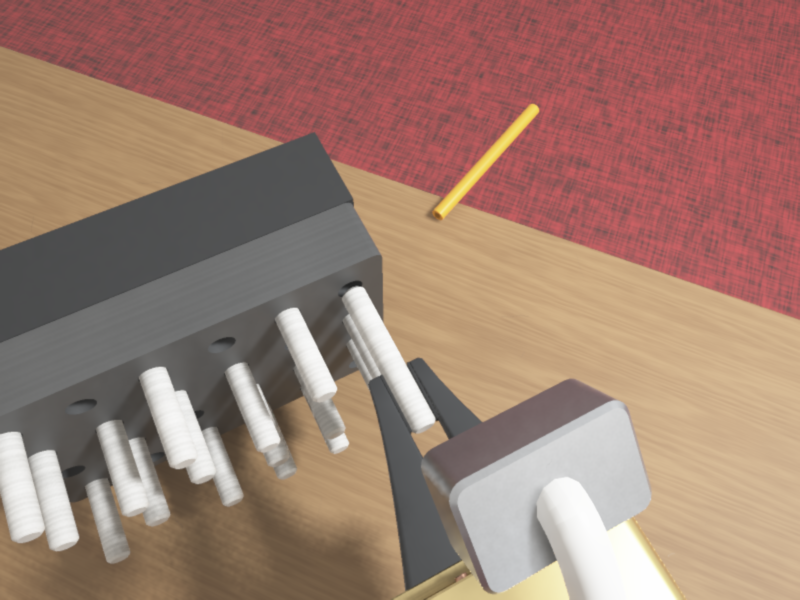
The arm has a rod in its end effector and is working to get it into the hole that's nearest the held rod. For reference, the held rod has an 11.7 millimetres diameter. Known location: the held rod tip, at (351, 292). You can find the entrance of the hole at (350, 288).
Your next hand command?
It's lined up and straight, so slide it straight in.
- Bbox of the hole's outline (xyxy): [337, 280, 362, 297]
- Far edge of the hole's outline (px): (352, 294)
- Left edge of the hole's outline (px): (338, 295)
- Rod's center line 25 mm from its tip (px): (375, 335)
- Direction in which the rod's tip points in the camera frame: [-0.46, -0.80, 0.39]
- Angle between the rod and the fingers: 0.0°
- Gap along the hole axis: 2.0 mm
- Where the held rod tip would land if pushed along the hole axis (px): (350, 288)
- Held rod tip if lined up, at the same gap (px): (351, 292)
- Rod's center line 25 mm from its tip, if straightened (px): (375, 335)
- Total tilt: 0.0°
